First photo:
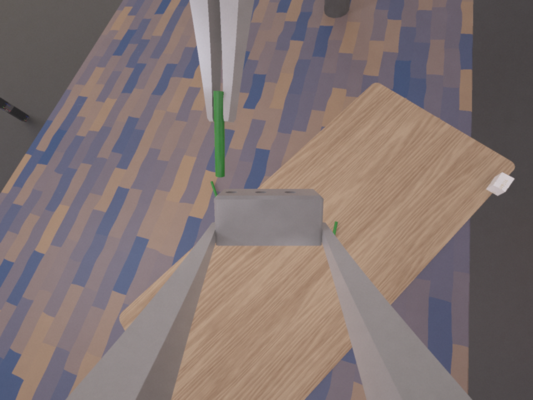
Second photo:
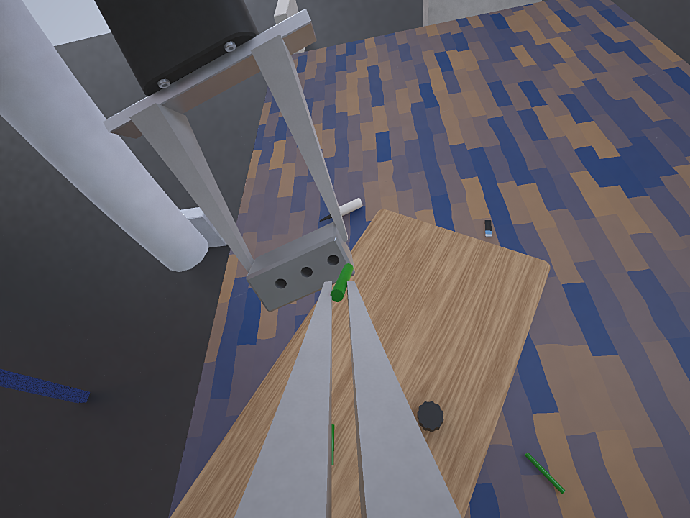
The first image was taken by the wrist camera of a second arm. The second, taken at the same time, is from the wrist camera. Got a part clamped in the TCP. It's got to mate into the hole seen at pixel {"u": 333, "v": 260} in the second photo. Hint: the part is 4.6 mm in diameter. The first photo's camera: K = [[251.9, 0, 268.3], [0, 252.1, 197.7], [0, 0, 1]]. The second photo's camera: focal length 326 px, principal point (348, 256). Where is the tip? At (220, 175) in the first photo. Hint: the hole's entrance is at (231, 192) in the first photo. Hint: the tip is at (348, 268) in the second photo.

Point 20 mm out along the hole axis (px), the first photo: (230, 149)
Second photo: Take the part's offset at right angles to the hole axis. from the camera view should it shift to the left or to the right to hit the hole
to the left
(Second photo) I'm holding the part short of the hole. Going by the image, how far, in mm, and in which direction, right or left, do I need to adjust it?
6.7 mm, left
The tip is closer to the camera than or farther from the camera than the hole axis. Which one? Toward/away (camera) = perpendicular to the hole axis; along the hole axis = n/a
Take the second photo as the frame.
Farther
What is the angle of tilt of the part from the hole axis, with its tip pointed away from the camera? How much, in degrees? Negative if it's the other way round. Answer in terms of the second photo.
12
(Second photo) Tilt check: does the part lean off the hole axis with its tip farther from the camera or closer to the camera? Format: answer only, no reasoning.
Farther
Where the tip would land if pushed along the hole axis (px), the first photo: (220, 190)
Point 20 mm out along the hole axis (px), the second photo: (334, 279)
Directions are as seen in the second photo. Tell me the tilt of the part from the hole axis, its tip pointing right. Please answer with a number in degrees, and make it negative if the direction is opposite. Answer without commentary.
9
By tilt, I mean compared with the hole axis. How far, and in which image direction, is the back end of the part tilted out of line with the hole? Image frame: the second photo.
9° to the left
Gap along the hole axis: 7.5 mm
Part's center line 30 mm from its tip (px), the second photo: (339, 288)
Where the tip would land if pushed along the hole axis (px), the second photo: (347, 261)
